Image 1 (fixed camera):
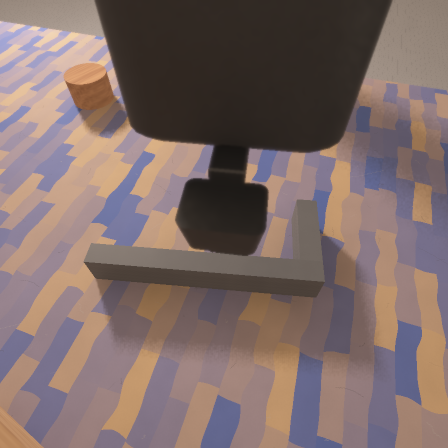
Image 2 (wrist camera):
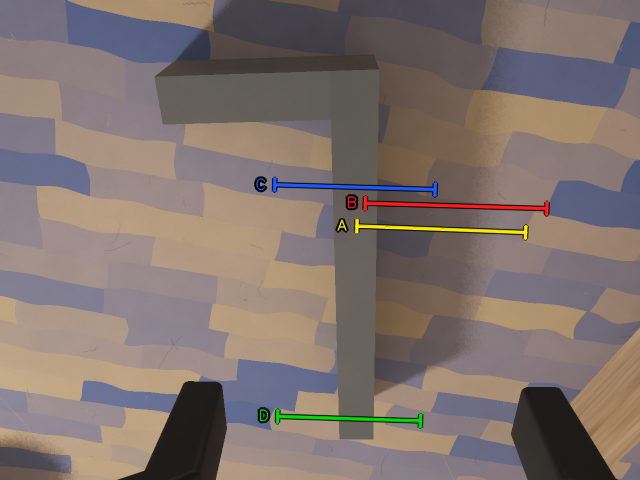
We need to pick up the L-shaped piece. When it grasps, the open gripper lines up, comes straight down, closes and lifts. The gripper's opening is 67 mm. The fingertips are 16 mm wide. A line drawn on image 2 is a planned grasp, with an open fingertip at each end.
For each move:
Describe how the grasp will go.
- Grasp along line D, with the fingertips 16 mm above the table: It's held firmly, and lifts cleanly.
